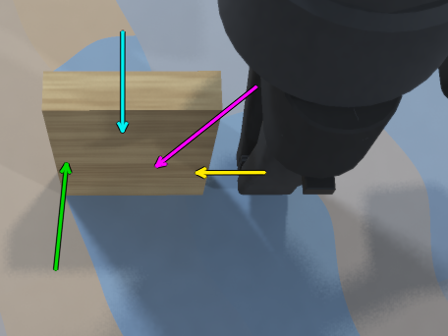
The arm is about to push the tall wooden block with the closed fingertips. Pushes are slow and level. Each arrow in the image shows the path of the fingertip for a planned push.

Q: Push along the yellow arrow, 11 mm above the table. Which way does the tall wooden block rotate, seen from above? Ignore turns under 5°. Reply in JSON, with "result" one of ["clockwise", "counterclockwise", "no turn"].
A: {"result": "no turn"}
